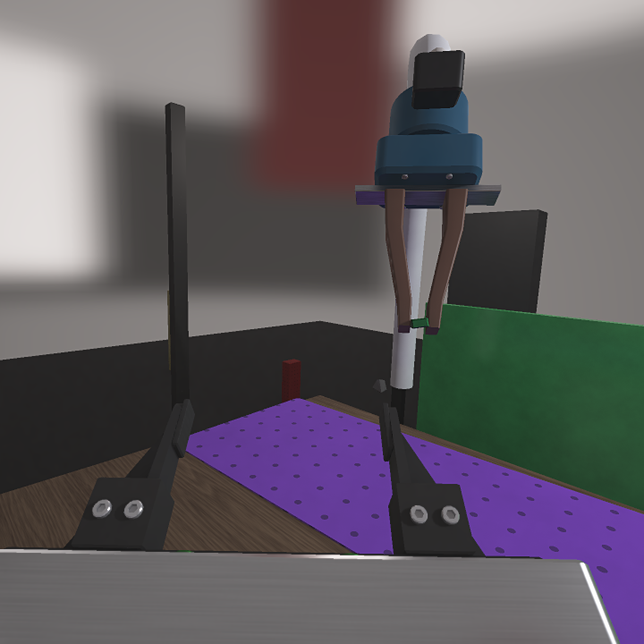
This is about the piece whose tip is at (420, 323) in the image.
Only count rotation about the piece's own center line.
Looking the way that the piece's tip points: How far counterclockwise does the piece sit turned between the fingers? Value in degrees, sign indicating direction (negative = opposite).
-12
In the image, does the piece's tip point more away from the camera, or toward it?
Toward
